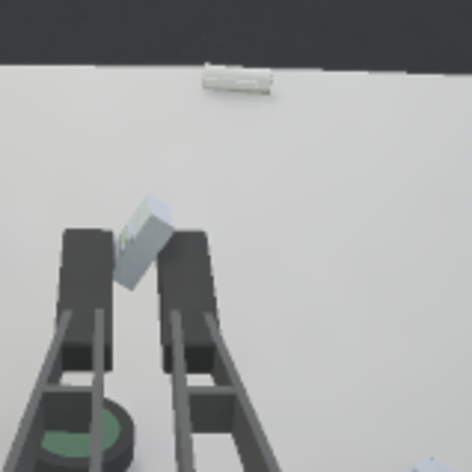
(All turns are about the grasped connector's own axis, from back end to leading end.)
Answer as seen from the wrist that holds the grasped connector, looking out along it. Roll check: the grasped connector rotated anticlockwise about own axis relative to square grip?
no
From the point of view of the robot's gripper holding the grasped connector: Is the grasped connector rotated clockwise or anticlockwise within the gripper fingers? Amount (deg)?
31 deg clockwise
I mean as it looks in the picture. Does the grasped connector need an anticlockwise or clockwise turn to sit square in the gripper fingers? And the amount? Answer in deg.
31 deg anticlockwise
